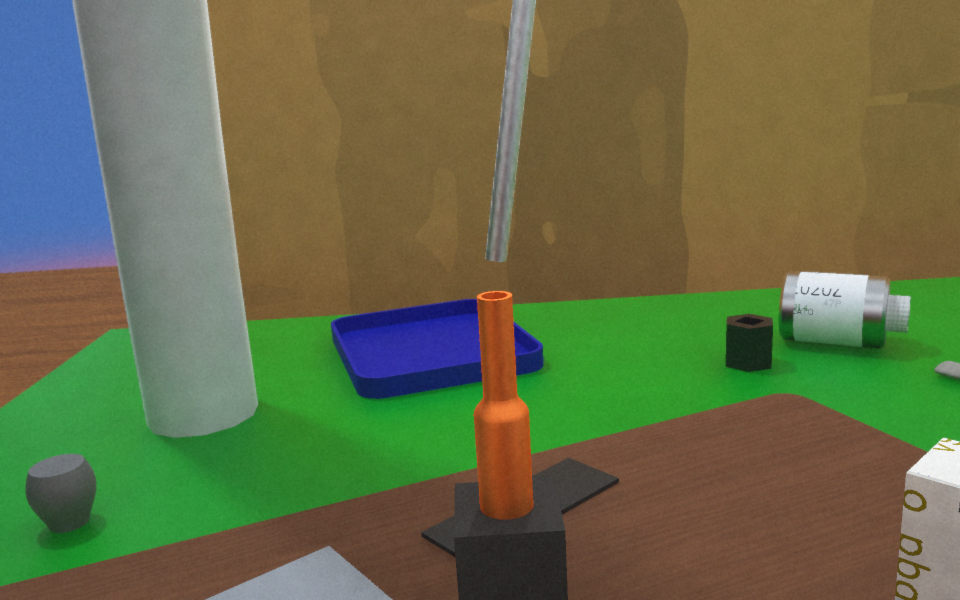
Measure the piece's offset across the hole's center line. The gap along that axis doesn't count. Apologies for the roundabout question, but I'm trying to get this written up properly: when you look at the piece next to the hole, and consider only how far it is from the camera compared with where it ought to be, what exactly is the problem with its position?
It's too close to the camera

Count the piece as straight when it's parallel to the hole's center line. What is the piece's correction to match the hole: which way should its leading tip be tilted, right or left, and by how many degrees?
Right, 9 degrees

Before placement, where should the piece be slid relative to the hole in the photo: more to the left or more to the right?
It should be slid more to the left.

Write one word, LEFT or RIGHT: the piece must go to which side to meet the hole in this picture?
LEFT
